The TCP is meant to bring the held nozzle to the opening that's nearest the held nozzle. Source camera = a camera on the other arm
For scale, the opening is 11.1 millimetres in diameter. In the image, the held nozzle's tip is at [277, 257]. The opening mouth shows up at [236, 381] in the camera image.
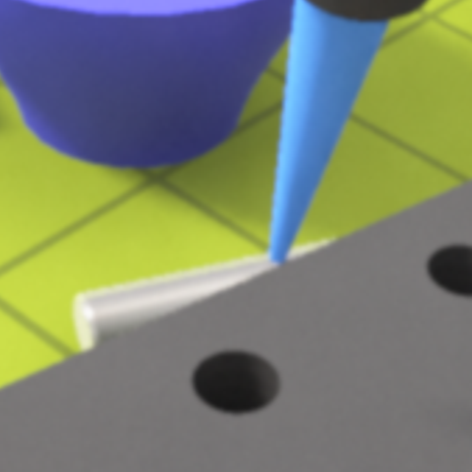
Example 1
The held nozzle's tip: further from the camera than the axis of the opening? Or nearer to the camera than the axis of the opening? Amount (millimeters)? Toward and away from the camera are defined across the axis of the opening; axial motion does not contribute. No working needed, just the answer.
nearer, 1.1 mm

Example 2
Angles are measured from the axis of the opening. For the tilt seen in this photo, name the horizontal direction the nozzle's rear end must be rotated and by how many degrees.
Left, 7°

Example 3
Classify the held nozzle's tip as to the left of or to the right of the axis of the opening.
right

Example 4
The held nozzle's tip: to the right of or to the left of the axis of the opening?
right

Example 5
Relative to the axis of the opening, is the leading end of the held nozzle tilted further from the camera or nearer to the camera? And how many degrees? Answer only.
further, 7 degrees

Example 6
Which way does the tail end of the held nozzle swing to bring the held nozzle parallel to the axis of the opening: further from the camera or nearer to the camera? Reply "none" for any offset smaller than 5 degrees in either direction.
further

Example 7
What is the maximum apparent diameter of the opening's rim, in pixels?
89 px

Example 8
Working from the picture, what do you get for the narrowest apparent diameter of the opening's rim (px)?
64 px

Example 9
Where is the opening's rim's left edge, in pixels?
[191, 378]

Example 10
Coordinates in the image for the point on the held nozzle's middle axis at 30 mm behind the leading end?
[334, 43]

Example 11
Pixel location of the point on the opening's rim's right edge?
[280, 385]

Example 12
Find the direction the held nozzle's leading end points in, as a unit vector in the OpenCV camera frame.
[-0.19, 0.55, 0.81]

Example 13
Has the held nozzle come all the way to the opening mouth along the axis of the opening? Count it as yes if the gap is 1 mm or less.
no

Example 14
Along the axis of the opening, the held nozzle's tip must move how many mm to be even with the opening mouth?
21.5 mm

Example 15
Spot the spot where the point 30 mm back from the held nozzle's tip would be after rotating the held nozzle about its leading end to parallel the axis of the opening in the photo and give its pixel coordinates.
[299, 15]

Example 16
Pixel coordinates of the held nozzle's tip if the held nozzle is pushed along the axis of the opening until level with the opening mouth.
[265, 390]
